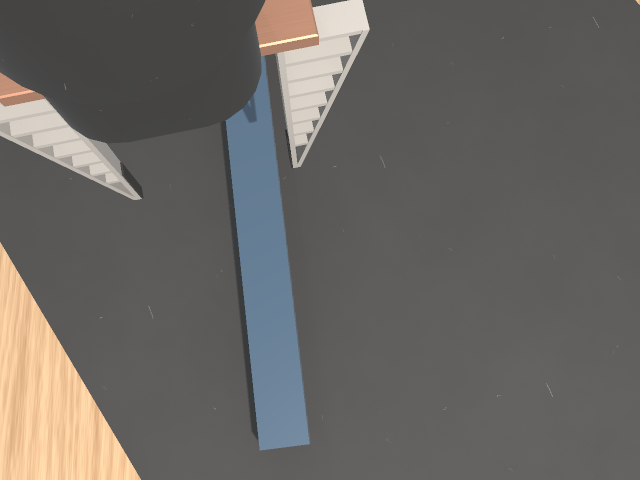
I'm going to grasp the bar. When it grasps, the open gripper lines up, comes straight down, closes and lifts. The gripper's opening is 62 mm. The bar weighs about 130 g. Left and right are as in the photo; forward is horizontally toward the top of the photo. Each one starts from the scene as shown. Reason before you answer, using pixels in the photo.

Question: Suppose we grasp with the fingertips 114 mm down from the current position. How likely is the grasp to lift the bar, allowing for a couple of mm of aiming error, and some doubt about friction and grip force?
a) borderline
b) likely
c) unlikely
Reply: Open fingertips: (190, 251) and (300, 229)
Their height above the table: 4 mm
Way in: clear.
The fingers overlap it by 19 mm from their tips.
Width at the pads: 25 mm
Once gripped, the pads press on it about 5° from head-on.
Weight: about 130 g
Center of mass: (260, 215), 10 mm horizontally from the middle of where it's gripped
The pads can hold that.
Answer: b

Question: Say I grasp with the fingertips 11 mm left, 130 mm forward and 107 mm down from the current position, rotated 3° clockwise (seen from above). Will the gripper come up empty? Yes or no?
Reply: Open fingertips: (177, 28) and (283, 14)
Their height above the table: 11 mm
Way in: clear.
The fingers overlap it by 11 mm from their tips.
Width at the pads: 24 mm
Once gripped, the pads press on it head-on.
Weight: about 130 g
Center of mass: (260, 215), 119 mm horizontally from the middle of where it's gripped
The pads can hold that.
Answer: No

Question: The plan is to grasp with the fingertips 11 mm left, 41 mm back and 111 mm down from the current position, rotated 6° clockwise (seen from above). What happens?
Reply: Open fingertips: (166, 319) and (280, 307)
Their height above the table: 7 mm
Way in: a finger hits the bar at (279, 298).
Answer: A finger hits the bar on the way in.

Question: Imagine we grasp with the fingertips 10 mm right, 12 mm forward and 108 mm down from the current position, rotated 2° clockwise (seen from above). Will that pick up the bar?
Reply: Open fingertips: (207, 226) and (318, 206)
Their height above the table: 10 mm
Way in: clear.
The fingers overlap it by 12 mm from their tips.
Width at the pads: 24 mm
Once gripped, the pads press on it head-on.
Weight: about 130 g
Center of mass: (260, 215), 1 mm horizontally from the middle of where it's gripped
The pads can hold that.
Answer: Yes.

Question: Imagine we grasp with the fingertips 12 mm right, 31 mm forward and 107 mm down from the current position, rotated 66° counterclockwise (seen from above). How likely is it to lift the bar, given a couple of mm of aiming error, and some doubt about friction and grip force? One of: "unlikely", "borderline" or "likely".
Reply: Open fingertips: (253, 236) and (280, 132)
Their height above the table: 11 mm
Way in: a finger hits the bar at (256, 234).
Answer: unlikely

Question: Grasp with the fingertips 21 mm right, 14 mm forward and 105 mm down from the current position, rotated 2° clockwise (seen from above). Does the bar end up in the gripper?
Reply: Open fingertips: (227, 221) and (339, 202)
Their height above the table: 13 mm
Way in: clear.
The fingers overlap it by 10 mm from their tips.
Width at the pads: 24 mm
Once gripped, the pads press on it head-on.
Weight: about 130 g
Center of mass: (260, 215), 1 mm horizontally from the middle of where it's gripped
The pads can hold that.
Answer: Yes.
